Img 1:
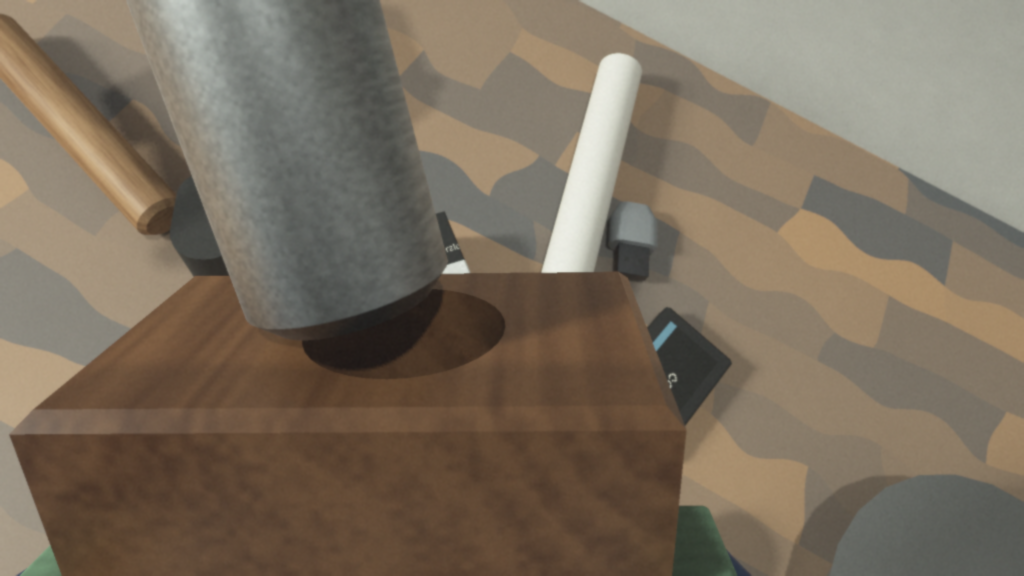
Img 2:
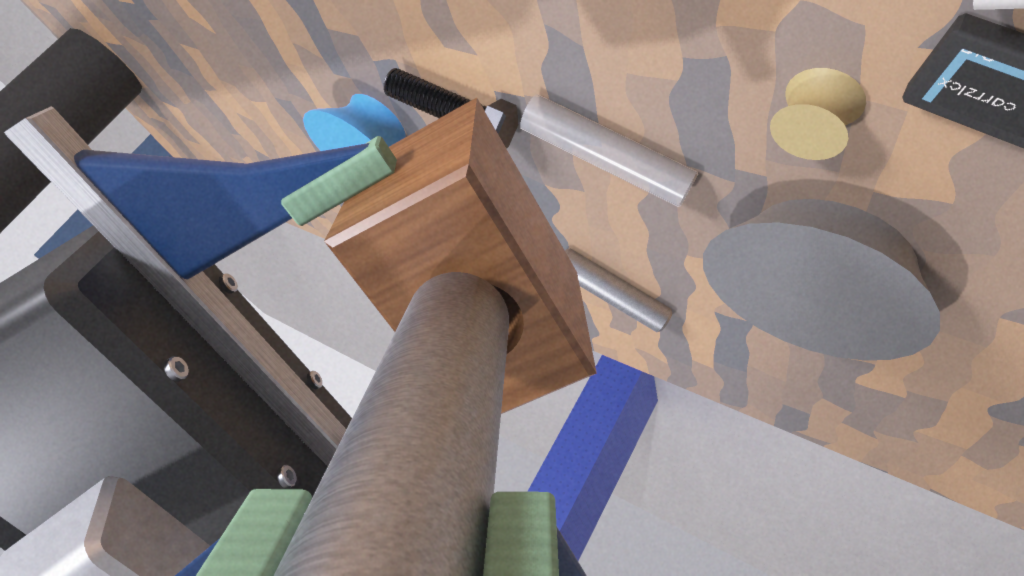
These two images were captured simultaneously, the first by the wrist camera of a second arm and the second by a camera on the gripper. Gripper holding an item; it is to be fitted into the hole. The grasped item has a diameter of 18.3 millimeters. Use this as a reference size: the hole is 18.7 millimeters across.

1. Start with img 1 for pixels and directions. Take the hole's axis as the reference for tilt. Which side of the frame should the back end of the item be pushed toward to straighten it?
Right
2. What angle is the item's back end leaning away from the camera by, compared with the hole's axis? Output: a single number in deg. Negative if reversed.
6
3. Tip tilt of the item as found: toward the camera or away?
As found, the tip is tilted 6° toward the camera.
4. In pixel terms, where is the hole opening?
(405, 327)
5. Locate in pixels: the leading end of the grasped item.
(355, 305)
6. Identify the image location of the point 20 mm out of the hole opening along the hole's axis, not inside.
(386, 108)
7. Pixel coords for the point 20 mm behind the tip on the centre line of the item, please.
(285, 81)
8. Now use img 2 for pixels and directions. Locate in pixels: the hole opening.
(474, 324)
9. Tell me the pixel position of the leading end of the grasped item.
(459, 316)
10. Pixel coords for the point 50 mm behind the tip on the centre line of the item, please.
(412, 482)
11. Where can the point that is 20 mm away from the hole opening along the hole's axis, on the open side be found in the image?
(469, 393)
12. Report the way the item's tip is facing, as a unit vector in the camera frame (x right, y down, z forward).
[0.03, -0.33, 0.94]
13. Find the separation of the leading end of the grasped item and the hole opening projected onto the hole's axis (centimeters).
0.26 cm
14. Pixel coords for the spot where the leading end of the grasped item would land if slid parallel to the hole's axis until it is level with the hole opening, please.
(460, 308)
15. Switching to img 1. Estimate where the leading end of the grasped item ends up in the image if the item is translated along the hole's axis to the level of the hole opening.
(358, 330)
